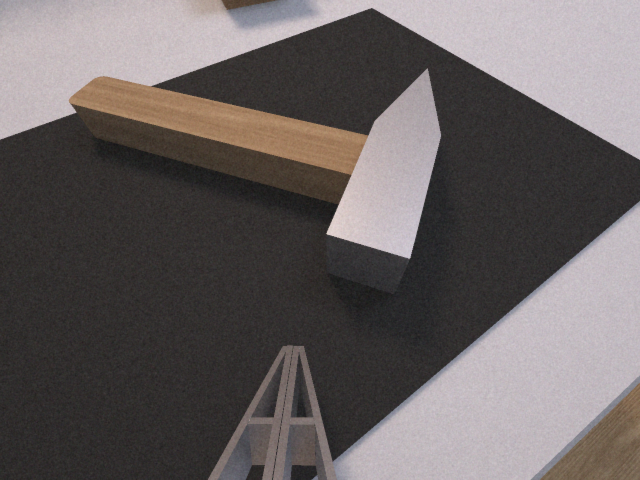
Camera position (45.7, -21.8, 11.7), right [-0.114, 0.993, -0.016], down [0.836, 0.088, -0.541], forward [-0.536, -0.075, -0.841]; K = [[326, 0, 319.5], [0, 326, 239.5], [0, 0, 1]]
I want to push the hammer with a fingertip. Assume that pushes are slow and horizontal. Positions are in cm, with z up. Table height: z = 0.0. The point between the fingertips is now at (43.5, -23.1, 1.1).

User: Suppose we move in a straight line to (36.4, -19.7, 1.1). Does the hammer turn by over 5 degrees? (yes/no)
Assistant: yes

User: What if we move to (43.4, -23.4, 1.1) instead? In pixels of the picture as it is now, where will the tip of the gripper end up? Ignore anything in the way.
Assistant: (283, 357)

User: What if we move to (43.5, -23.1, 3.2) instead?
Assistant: (287, 342)
